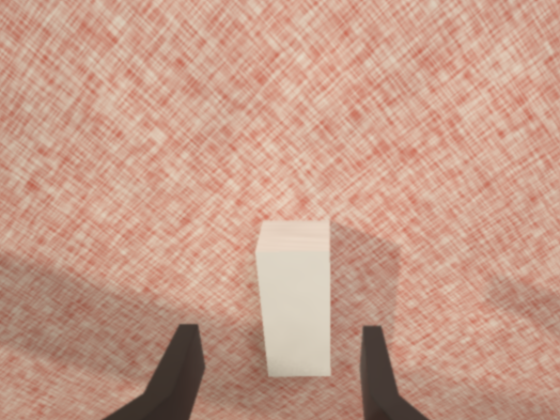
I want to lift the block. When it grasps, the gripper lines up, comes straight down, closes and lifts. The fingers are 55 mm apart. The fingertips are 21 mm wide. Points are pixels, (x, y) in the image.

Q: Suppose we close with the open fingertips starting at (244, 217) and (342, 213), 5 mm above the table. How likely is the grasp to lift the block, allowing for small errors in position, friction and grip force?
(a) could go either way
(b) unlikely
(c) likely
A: c
